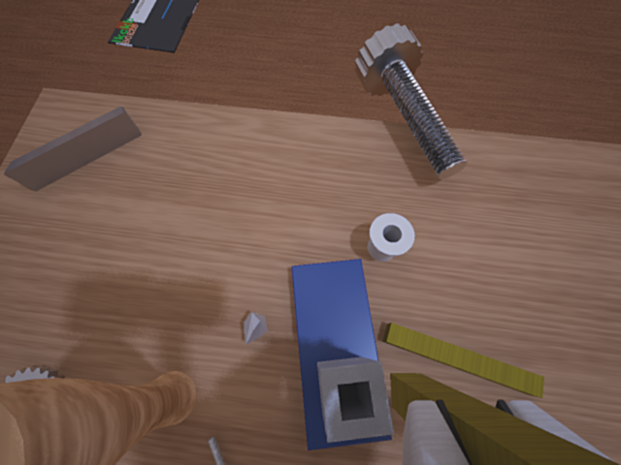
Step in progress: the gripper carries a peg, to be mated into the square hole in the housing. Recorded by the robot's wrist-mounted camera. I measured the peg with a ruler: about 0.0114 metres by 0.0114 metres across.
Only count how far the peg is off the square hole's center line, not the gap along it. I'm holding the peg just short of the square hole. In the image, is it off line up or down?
up
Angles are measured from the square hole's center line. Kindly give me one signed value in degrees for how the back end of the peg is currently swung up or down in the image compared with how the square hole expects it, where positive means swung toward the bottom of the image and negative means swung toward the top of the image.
+3°
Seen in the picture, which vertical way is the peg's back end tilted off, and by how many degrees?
Down, 3°
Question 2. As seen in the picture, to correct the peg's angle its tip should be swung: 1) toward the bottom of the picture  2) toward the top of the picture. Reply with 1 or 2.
1
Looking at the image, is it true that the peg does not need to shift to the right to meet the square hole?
Yes
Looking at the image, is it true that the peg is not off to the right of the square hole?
No
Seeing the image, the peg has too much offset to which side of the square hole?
The right
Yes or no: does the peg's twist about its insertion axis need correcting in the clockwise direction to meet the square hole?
No
